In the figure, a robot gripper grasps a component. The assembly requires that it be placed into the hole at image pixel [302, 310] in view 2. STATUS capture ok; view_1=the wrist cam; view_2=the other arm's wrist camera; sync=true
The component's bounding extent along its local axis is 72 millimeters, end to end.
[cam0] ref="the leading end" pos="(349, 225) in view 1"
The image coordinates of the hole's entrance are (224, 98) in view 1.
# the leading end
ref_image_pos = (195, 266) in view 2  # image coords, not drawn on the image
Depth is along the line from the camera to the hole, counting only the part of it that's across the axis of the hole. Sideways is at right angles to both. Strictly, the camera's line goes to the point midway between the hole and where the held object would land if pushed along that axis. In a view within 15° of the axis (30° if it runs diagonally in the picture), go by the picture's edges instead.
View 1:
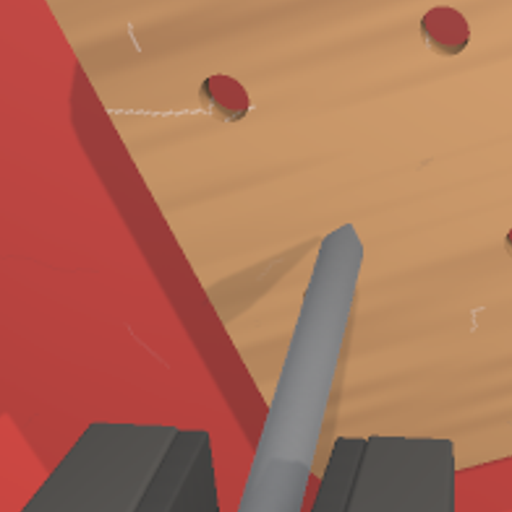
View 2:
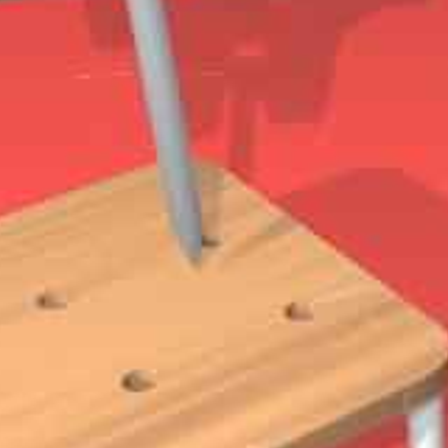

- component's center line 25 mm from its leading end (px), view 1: (321, 324)
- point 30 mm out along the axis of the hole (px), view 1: (145, 198)
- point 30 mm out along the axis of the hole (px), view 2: (286, 125)
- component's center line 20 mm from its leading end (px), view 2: (172, 147)
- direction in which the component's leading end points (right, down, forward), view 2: [0.06, 0.87, 0.48]
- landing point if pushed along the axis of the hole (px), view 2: (197, 280)
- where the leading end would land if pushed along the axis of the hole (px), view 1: (352, 217)
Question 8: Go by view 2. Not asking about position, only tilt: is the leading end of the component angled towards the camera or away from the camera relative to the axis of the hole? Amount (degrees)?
0 degrees
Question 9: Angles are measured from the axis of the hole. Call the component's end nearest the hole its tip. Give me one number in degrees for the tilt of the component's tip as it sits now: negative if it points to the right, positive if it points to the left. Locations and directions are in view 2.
-3°
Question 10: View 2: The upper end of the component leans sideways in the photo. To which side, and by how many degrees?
Left, 3°
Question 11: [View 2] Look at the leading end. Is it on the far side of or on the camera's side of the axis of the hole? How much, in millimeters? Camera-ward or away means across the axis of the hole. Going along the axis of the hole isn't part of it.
11.2 mm to the far side
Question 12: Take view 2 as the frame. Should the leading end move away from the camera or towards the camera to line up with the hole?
towards
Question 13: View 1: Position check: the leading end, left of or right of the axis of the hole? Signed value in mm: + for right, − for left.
17.9
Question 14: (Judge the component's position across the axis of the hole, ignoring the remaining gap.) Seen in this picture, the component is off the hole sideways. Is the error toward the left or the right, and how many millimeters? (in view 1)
Toward the right, 17.9 mm
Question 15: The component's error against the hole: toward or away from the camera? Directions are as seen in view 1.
Away
